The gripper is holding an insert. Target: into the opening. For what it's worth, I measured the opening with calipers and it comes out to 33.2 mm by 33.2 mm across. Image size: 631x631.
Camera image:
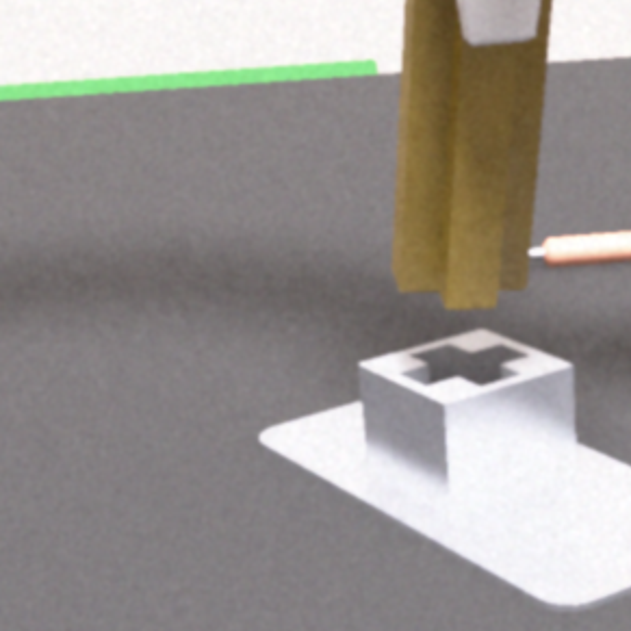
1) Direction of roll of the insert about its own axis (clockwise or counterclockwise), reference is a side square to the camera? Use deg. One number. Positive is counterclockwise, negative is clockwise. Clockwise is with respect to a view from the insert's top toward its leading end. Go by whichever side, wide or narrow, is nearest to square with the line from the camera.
+12

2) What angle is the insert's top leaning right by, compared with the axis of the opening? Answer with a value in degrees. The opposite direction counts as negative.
+7

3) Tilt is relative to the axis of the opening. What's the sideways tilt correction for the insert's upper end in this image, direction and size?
Left, 7°

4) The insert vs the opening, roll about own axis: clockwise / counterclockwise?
Clockwise

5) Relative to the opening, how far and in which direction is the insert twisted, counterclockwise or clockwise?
It's twisted 25° clockwise.

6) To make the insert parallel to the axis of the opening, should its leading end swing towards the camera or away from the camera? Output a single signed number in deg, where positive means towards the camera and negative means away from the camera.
+9

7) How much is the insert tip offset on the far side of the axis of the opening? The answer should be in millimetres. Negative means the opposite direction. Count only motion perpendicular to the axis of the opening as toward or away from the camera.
+0.1

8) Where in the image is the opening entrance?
(464, 364)

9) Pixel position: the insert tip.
(458, 282)

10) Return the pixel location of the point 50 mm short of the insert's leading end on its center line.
(471, 90)

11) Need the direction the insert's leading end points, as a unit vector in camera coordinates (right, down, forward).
[-0.06, 0.82, 0.57]

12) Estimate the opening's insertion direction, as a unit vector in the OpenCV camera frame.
[0.06, 0.89, 0.44]

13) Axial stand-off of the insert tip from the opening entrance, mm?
21.9 mm

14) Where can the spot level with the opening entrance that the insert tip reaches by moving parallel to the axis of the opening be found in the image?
(463, 364)

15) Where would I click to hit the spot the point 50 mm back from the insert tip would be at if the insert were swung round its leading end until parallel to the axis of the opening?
(447, 82)
